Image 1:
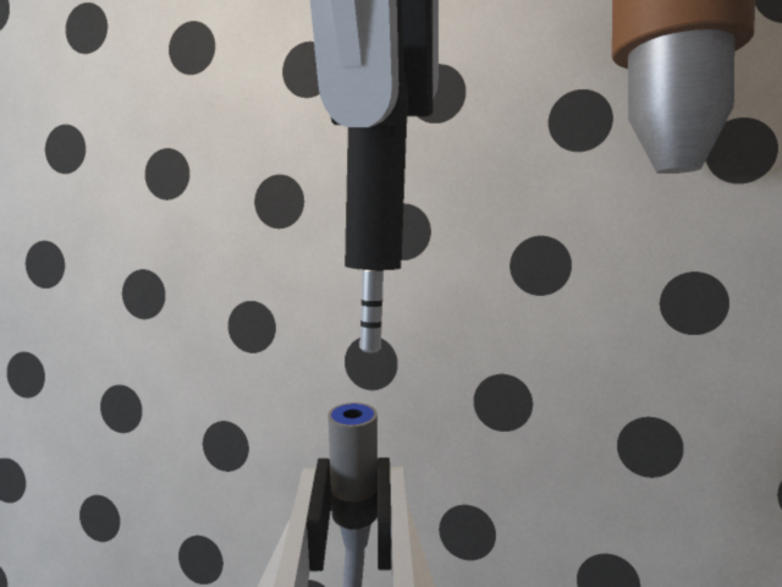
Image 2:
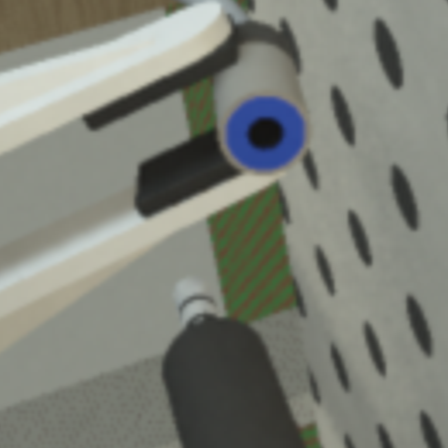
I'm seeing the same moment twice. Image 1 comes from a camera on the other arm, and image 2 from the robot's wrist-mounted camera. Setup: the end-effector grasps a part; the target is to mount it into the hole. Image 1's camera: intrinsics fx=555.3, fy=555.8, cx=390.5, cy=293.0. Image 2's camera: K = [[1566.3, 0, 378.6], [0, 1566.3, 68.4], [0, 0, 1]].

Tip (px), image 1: (370, 350)
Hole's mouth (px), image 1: (352, 414)
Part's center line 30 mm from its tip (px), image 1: (376, 165)
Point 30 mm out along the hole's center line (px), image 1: (348, 263)
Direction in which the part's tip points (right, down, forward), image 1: [-0.04, 0.99, 0.17]
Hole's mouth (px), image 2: (265, 133)
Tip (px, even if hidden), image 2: (190, 291)
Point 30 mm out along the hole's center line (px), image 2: (291, 266)
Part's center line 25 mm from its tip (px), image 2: (238, 433)
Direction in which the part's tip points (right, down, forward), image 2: [-0.26, -0.32, 0.91]
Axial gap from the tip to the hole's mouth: 17.7 mm
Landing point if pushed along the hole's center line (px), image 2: (185, 210)
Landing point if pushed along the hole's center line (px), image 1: (371, 445)
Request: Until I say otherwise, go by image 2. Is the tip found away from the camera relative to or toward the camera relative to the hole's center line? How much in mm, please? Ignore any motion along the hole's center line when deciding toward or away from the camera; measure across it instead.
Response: Away, 7.5 mm
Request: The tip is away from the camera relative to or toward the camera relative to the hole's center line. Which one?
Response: Away
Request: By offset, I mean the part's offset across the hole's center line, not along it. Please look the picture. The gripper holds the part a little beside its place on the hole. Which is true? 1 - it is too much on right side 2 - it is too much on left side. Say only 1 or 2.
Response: 2
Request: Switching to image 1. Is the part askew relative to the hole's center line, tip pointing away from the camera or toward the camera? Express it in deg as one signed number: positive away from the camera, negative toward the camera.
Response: -6
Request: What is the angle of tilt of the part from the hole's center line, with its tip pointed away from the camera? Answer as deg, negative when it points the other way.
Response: -6
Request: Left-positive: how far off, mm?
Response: -3.4 mm
